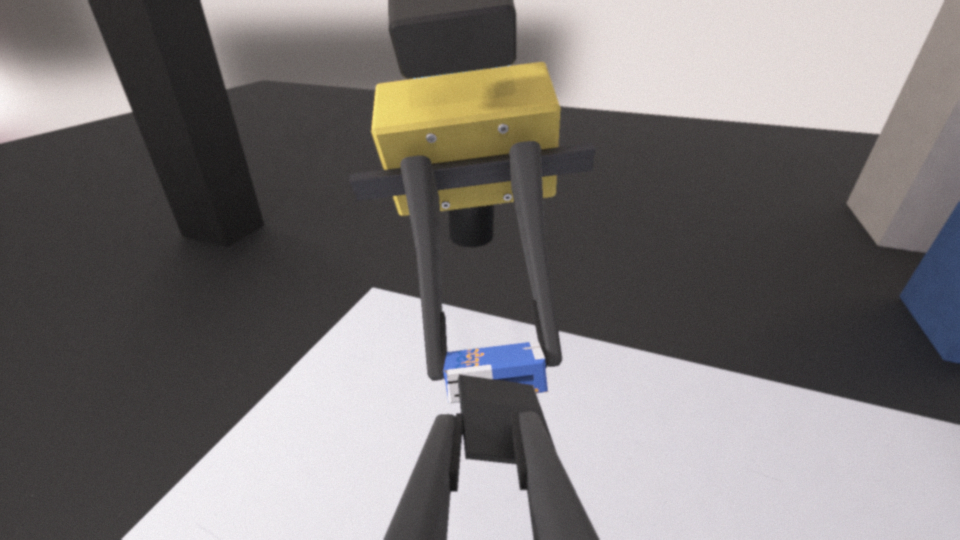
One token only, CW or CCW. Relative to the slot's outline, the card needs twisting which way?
CCW

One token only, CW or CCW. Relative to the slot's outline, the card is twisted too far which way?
CW

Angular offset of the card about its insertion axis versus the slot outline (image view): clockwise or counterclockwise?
clockwise

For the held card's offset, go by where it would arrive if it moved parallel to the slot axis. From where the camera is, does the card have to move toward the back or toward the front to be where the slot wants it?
back

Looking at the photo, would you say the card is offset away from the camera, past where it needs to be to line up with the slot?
No

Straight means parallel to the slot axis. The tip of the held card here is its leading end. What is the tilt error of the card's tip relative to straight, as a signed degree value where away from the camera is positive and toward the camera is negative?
-13.1°

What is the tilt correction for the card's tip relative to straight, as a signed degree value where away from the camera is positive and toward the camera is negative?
+13.1°

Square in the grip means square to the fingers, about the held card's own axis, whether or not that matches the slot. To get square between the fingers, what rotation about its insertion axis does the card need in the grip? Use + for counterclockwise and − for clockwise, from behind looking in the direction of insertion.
15.6°

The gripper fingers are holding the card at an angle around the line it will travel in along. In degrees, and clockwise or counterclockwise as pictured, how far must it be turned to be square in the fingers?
15.6 degrees, counterclockwise

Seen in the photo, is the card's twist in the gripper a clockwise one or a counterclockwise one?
It's a clockwise twist.

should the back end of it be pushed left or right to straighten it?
left
